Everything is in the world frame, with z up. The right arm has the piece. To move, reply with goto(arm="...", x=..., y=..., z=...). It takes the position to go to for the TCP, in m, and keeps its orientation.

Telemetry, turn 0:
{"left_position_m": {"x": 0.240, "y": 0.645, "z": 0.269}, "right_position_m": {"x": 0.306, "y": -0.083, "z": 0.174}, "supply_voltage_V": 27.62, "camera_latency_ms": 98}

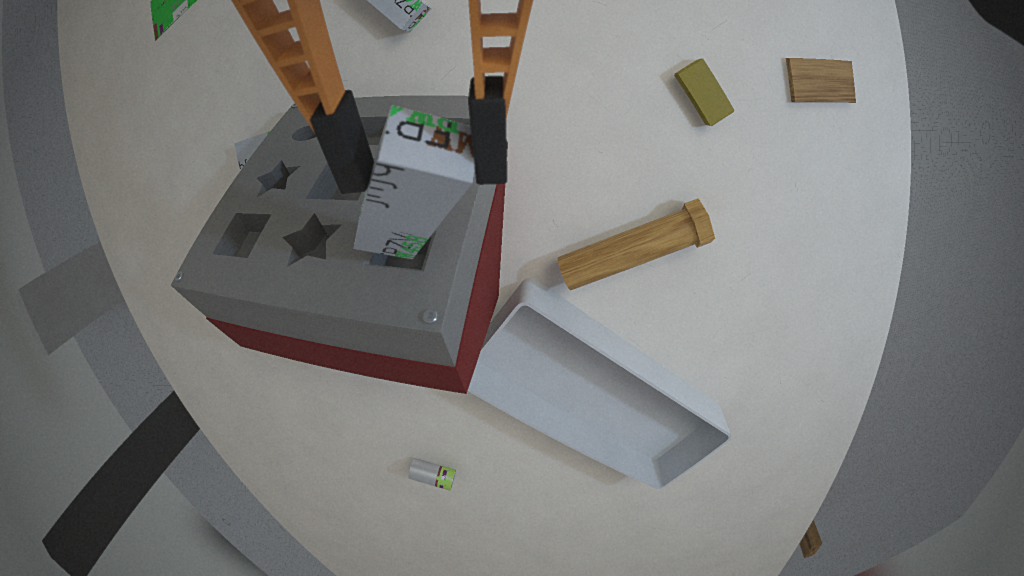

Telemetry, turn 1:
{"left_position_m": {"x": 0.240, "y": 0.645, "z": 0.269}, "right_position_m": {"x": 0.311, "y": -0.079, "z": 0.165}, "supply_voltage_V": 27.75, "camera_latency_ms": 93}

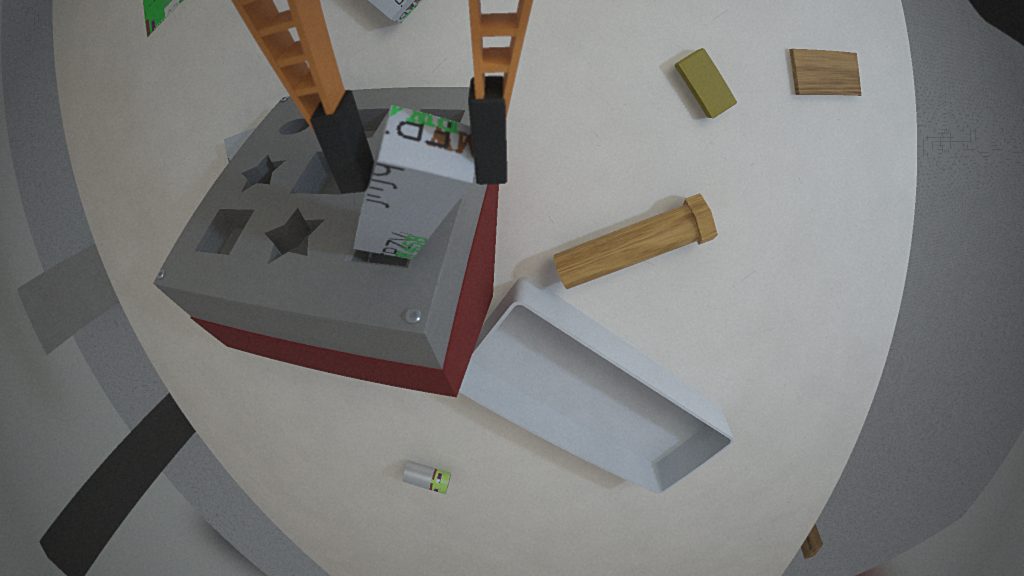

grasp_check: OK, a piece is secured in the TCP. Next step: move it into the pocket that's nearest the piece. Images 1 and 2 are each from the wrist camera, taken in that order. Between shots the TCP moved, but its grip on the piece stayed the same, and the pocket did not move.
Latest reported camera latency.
93 ms
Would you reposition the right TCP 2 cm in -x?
goto(arm="right", x=0.291, y=-0.079, z=0.165)
